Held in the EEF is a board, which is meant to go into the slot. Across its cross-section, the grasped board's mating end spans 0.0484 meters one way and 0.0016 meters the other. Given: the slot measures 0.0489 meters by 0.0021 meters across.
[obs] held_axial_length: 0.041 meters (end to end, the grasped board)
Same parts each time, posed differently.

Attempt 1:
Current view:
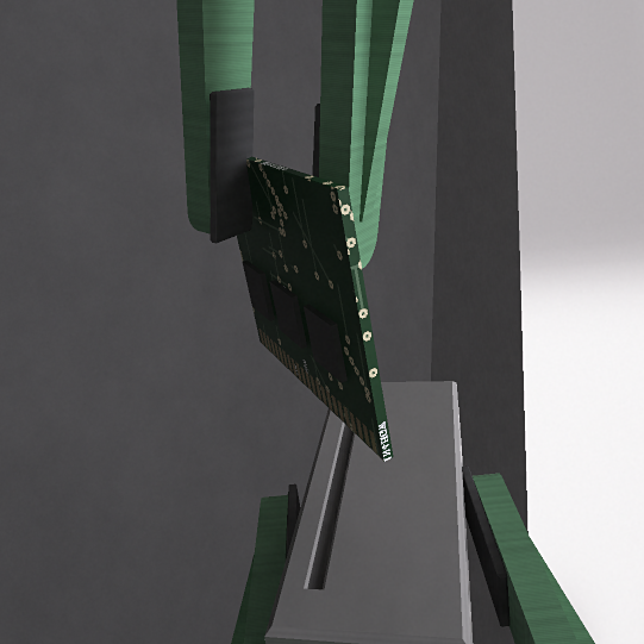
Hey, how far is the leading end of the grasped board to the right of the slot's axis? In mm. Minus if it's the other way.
-2.2
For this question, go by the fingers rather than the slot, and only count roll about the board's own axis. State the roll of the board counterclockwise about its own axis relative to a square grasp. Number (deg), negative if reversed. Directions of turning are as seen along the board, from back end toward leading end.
-30.5
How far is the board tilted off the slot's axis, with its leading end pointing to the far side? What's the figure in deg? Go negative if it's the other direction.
2.1
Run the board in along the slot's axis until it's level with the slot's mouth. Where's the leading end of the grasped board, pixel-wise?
(322, 447)
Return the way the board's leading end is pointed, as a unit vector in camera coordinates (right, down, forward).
[0.18, 0.94, 0.28]

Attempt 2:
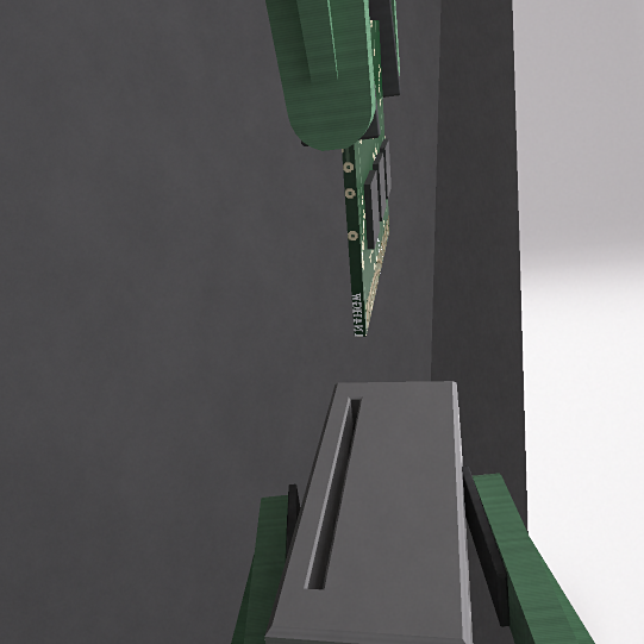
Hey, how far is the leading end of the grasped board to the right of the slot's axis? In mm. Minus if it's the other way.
10.1
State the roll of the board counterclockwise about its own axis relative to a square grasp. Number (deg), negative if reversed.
0.0
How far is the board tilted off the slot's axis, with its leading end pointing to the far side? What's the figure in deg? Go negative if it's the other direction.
0.6
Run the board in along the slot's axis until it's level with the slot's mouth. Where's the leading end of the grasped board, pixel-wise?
(392, 437)
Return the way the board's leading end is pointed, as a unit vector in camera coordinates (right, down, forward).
[0.09, 0.96, 0.26]

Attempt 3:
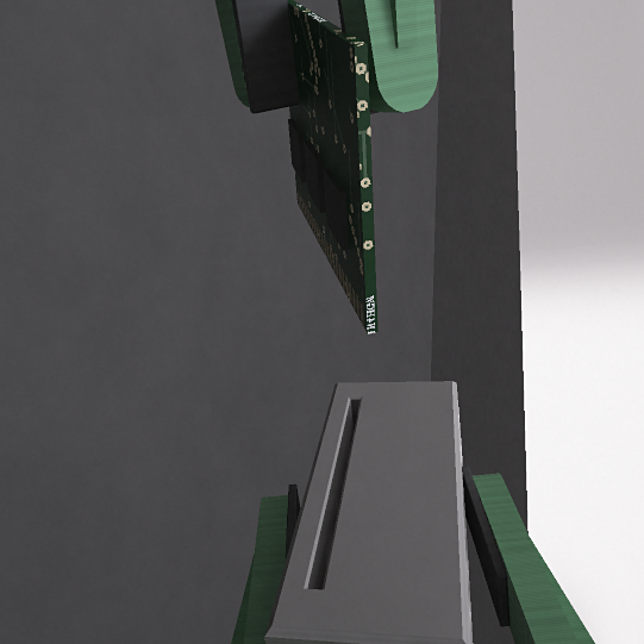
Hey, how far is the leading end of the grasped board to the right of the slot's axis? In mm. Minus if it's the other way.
3.2
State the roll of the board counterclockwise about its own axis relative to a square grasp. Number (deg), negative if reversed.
-19.3
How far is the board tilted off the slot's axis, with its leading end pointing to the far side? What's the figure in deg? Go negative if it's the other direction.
10.6
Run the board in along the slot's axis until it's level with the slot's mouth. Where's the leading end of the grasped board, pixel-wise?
(351, 427)
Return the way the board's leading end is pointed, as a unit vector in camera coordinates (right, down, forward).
[0.09, 0.90, 0.42]

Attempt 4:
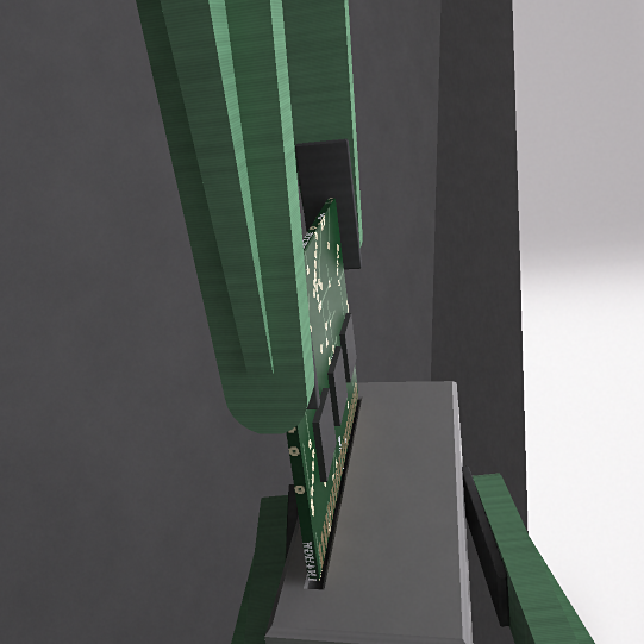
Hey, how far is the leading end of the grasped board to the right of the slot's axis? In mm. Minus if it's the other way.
0.0
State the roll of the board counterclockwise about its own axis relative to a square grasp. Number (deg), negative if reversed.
0.0
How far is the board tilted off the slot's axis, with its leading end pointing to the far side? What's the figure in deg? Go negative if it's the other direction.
0.0
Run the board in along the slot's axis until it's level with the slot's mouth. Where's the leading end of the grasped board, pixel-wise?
(338, 473)
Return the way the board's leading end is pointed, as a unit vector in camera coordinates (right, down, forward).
[0.13, 0.96, 0.25]

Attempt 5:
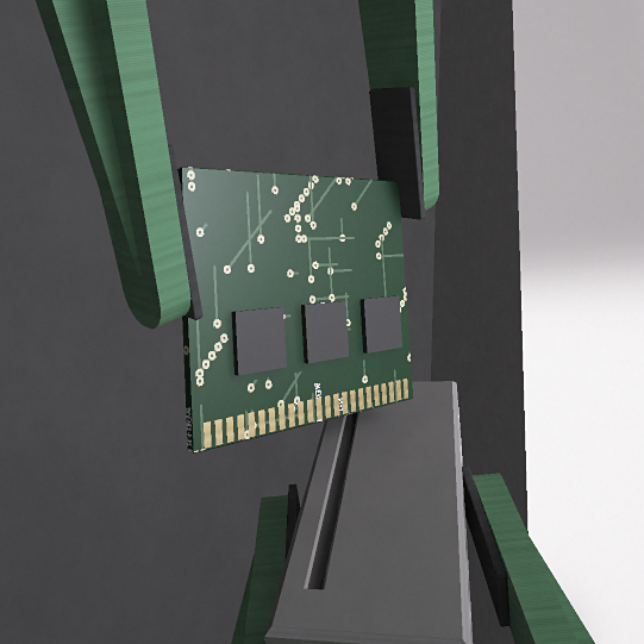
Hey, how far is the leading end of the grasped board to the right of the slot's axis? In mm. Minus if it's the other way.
-2.7
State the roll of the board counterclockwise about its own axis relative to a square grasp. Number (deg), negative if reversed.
0.4
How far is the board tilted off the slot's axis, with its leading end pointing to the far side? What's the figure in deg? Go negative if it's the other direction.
-19.2
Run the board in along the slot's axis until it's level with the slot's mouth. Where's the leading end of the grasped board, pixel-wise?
(322, 473)
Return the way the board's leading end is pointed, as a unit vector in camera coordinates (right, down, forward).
[0.05, 1.00, -0.08]

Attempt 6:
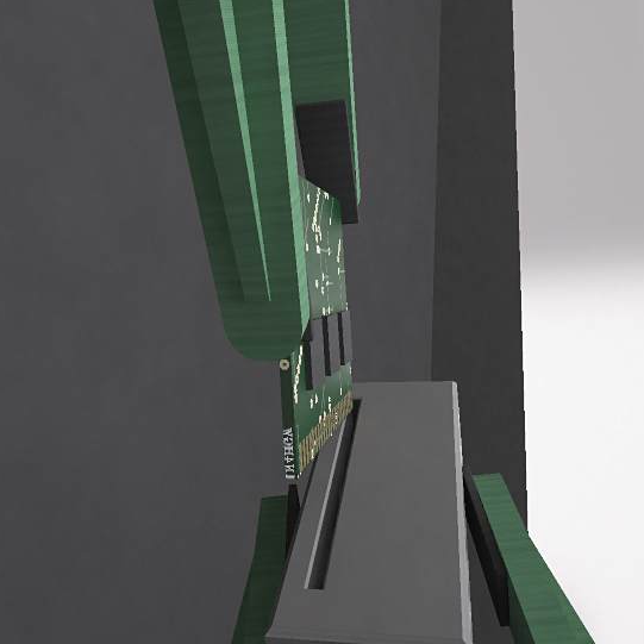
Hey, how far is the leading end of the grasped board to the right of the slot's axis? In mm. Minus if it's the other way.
-1.2
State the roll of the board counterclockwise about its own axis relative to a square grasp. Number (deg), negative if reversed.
0.1
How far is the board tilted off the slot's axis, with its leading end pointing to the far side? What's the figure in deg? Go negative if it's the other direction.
-20.5
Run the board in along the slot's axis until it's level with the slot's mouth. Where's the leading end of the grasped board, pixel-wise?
(332, 483)
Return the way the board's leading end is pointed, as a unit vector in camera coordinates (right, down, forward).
[0.06, 0.99, -0.11]

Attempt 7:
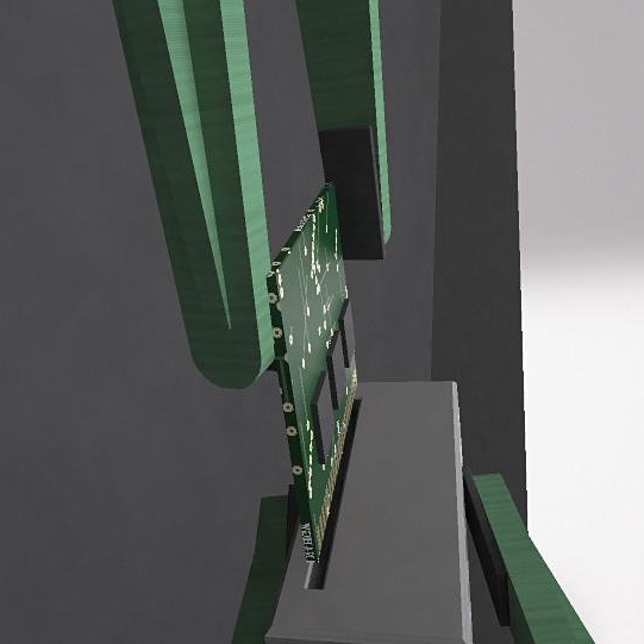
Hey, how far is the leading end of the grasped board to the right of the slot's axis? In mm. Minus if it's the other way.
0.1
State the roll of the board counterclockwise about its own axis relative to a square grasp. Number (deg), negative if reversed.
11.5
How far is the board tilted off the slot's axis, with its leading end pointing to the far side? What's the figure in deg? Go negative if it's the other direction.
0.0
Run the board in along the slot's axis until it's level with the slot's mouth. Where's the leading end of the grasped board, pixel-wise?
(339, 473)
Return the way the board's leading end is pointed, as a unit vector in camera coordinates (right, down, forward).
[0.13, 0.96, 0.25]

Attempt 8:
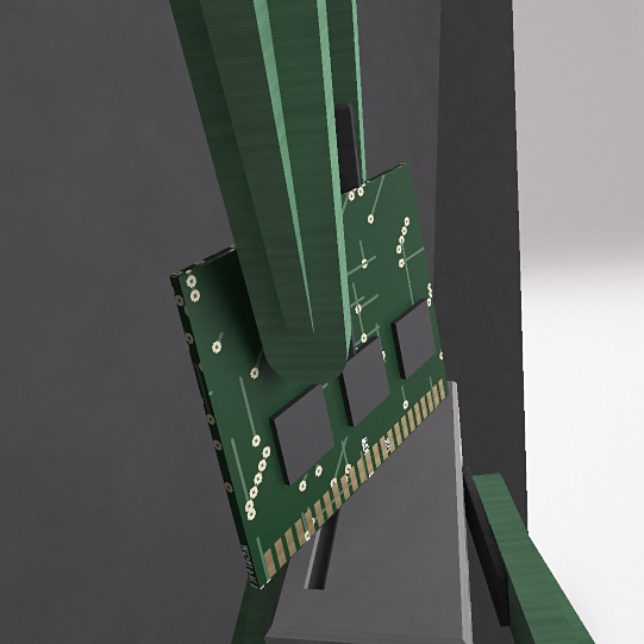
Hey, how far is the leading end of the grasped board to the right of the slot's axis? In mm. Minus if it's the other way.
4.3
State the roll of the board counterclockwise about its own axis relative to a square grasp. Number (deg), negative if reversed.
-27.7
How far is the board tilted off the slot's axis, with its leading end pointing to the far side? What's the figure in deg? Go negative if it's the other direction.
-0.9
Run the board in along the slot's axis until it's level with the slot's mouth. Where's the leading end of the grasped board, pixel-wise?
(372, 522)
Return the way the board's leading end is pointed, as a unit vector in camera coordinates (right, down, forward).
[0.21, 0.95, 0.23]
